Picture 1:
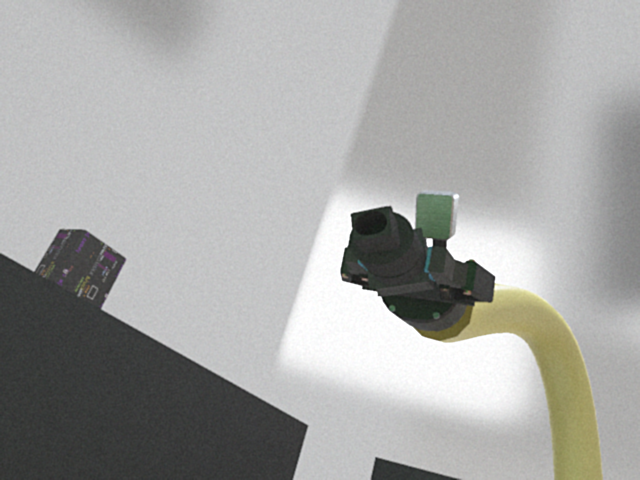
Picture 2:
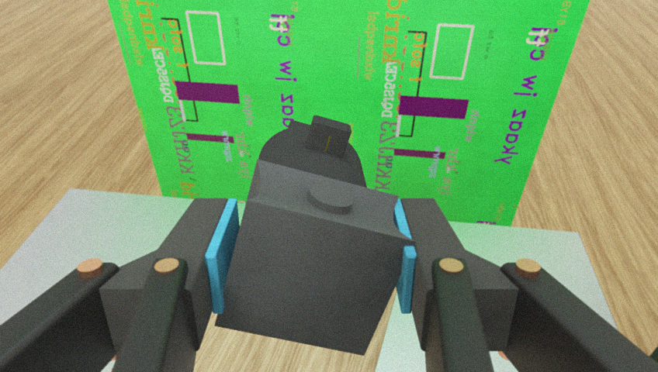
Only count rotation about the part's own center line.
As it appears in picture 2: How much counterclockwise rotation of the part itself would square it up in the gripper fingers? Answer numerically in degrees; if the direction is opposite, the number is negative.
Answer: 17
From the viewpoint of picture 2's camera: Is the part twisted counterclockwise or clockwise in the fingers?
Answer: clockwise
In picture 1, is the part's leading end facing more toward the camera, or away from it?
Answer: toward
